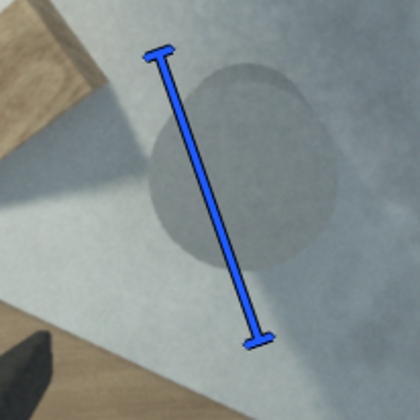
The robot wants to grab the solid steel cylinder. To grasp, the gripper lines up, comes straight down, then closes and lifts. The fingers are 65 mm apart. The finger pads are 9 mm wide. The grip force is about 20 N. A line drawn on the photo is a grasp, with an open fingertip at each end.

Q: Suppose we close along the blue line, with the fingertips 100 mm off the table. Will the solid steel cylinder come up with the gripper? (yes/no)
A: no
